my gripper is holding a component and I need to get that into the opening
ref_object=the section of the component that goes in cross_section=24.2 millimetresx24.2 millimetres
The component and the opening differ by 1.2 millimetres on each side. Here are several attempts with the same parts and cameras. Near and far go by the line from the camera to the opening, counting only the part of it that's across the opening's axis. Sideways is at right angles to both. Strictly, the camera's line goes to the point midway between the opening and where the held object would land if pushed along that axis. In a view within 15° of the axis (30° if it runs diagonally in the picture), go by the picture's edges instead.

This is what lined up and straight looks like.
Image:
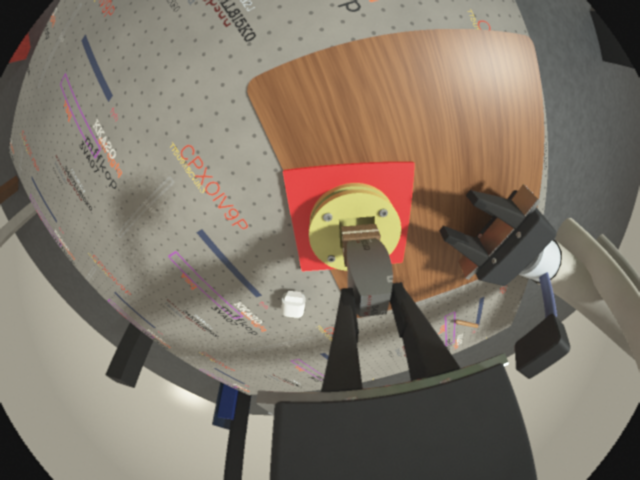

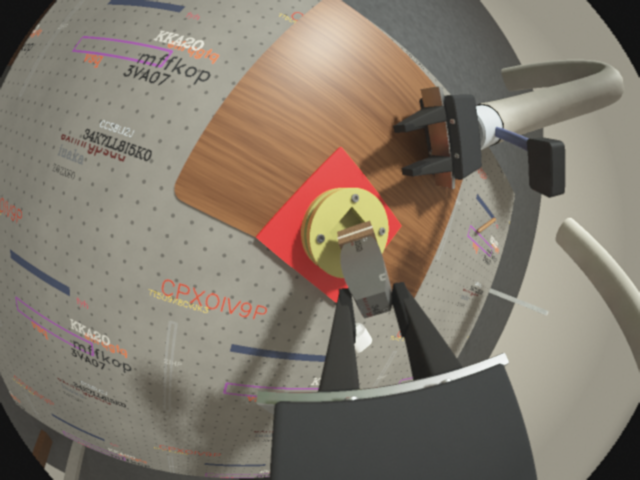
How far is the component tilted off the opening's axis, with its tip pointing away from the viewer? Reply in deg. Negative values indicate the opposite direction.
14
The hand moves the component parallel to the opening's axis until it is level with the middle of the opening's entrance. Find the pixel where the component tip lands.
[350, 235]

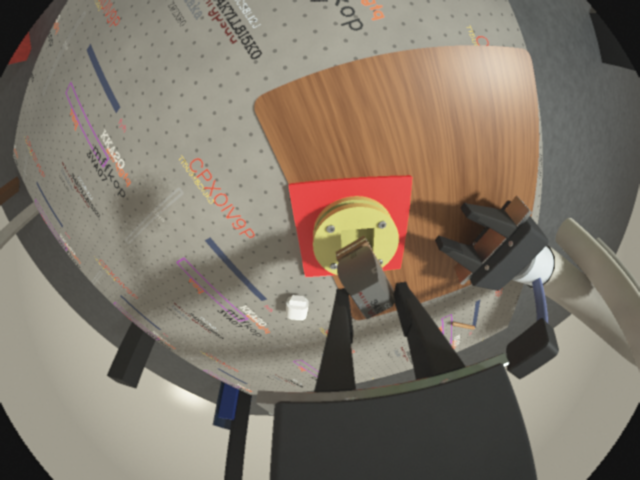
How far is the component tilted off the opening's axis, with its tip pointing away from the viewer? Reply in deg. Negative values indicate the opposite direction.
16
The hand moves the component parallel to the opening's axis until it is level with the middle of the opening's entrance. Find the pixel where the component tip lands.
[354, 244]

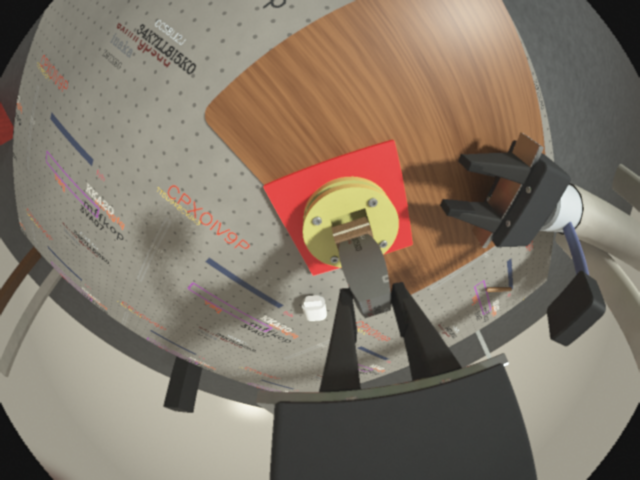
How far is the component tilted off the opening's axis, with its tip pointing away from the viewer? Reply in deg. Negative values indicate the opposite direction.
-4
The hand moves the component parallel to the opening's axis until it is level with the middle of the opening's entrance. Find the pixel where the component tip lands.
[351, 230]

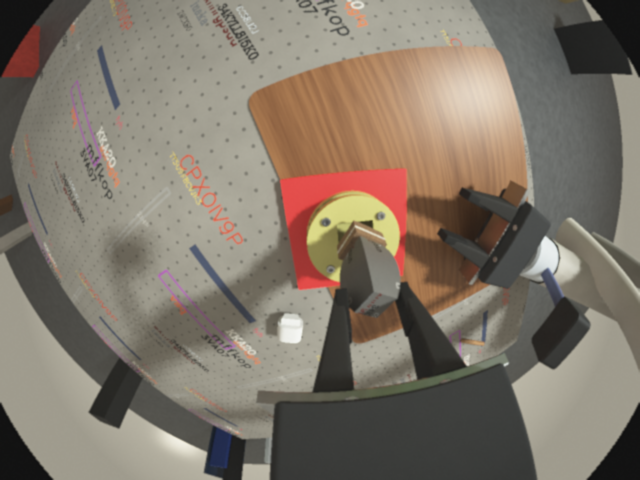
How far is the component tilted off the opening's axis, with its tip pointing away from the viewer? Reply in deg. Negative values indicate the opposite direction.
-9
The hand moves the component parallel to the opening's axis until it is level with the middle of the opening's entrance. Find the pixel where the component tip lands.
[358, 236]

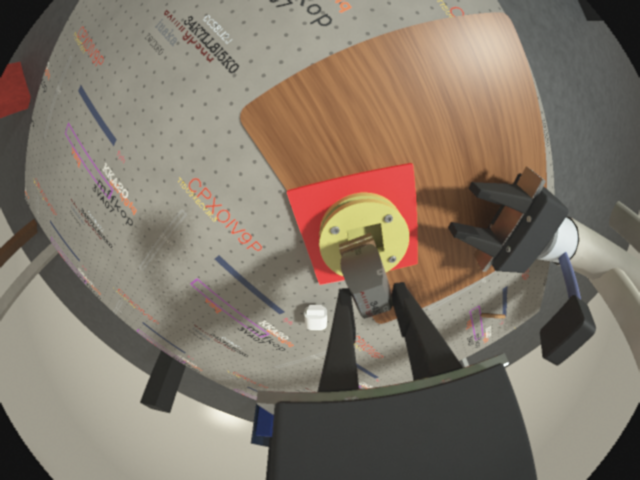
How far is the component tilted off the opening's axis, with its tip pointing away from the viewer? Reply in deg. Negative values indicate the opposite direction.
10
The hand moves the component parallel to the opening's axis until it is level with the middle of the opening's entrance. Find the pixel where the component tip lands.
[358, 246]

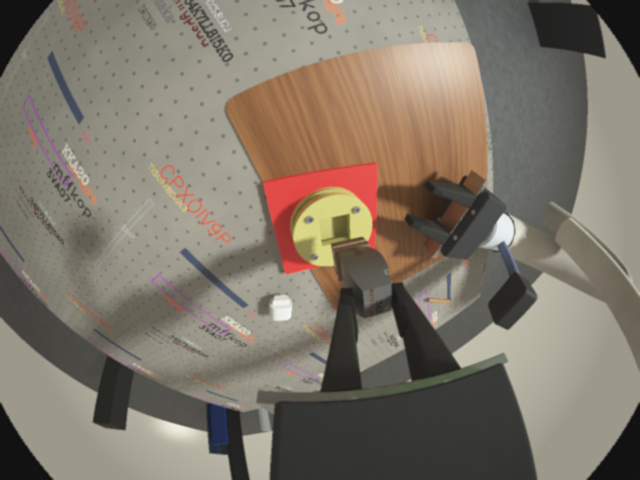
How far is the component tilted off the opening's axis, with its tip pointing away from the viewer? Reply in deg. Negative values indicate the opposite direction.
14
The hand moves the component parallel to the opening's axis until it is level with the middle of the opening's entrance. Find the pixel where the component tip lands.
[335, 232]

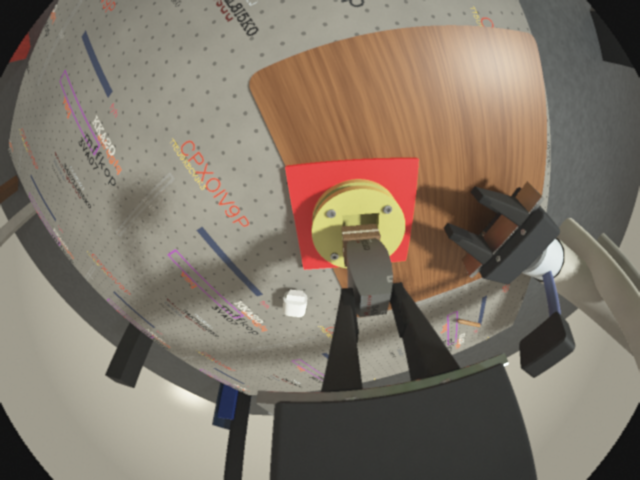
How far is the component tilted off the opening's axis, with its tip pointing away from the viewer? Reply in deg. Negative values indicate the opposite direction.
0
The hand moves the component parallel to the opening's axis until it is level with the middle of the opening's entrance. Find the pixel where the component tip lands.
[357, 234]
